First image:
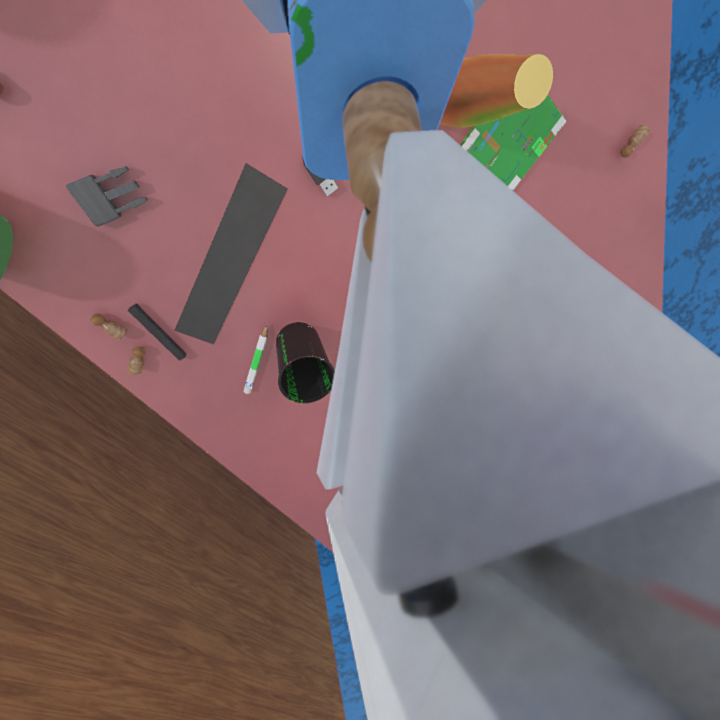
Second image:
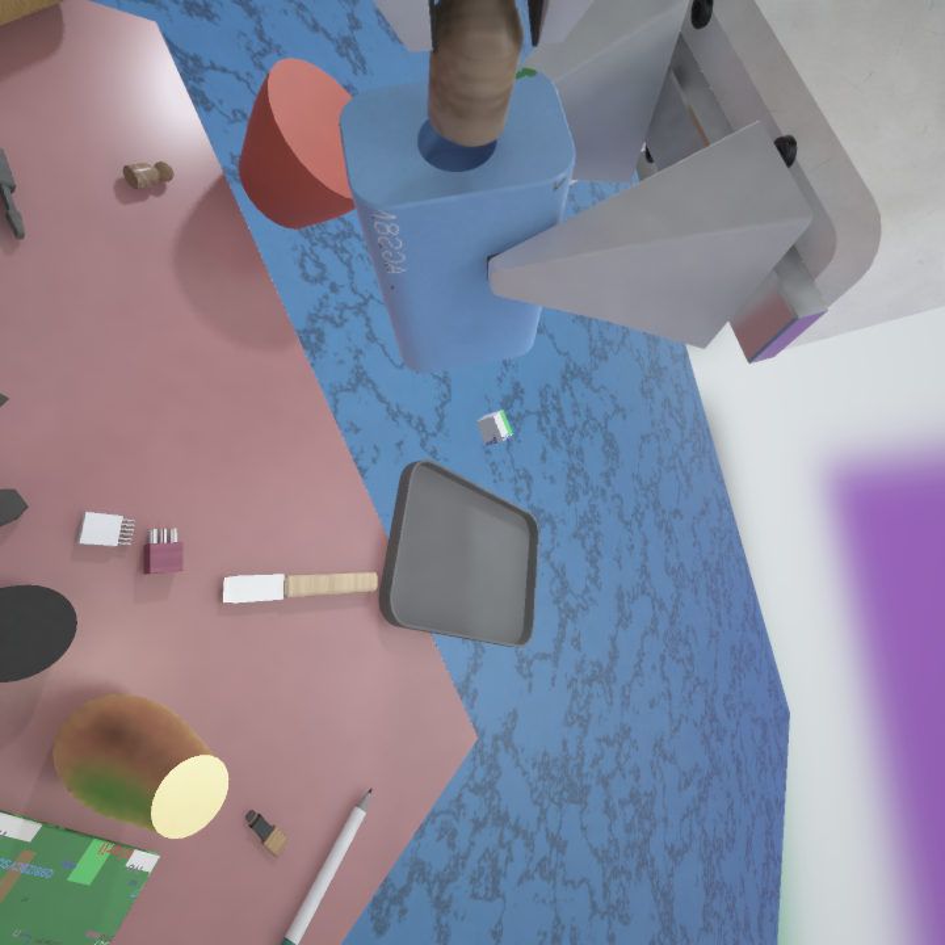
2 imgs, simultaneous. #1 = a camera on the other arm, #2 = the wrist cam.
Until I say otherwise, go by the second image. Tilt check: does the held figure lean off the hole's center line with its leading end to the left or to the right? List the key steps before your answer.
Leading end at (466, 117)
10 mm back along its center line: (475, 47)
If it were straight, that would be at (464, 46)
The difference has a component of 10.6 px to the right
At about 7.28 px/mm, that's 10.6 / 7.28 = 1.5 mm
Its rear end leans asin(1.5 / 10) = 9° that way, so its leading end points to the left
=> left
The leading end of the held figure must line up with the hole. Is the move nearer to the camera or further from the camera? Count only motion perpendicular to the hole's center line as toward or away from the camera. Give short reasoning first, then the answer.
The second image: leading end at (466, 117), hole at (456, 139)
The first image: leading end at (379, 117), hole at (381, 111)
Let g be the gap along the axis, d the offset away from the second image's camera, and s the offset to the right in the second image
s ≈ 1.6 mm
In the second image it looks 2.8 mm out along the axis: 0.76 g + 0.65 d - 0.01 s = 2.8
In the first image it looks -0.5 mm across the axis (right is positive): -0.93 d + 0.37 s = -0.5
Solving: g = 2.7 mm, d = 1.2 mm
=> nearer
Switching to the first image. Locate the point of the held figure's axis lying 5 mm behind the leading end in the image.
(383, 141)
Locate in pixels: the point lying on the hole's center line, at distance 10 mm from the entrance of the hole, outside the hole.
(386, 164)
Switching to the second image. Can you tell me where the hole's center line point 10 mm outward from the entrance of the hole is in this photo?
(454, 74)
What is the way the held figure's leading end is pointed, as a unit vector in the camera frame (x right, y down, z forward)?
[-0.14, 0.25, 0.96]
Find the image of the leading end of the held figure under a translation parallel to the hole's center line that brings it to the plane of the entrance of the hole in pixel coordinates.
(466, 134)
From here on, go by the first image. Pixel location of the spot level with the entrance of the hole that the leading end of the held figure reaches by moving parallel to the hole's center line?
(377, 102)
